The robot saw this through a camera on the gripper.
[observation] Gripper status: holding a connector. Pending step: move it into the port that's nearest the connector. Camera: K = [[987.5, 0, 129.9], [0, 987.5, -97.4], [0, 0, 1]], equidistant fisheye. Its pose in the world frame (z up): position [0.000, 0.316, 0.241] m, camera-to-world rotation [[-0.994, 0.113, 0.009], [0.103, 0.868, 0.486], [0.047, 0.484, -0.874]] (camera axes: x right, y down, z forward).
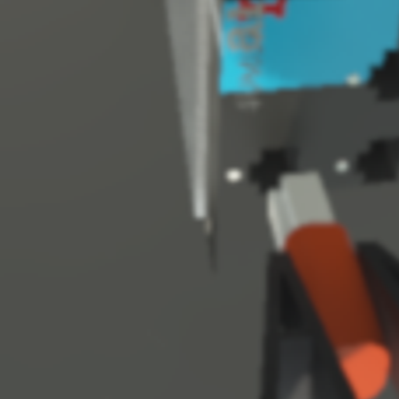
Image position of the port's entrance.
(278, 170)
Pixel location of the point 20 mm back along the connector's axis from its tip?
(319, 269)
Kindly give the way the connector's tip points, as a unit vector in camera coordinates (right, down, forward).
[-0.04, -0.37, 0.93]
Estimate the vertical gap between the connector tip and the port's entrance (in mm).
9
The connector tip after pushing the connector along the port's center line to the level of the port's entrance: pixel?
(290, 166)
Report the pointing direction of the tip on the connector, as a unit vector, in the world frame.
[0.01, 0.13, -0.99]
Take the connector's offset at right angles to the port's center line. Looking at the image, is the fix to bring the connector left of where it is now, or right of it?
The fix is to bring it left.
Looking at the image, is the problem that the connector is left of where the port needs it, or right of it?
It's right of it.
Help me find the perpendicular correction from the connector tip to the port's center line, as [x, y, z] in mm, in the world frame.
[2.4, 0.7, 0.0]
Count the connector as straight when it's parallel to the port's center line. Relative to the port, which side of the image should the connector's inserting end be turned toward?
Right
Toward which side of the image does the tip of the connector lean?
Left
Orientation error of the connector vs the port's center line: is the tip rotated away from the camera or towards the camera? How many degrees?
7.1° away
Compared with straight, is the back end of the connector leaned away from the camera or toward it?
Toward the camera
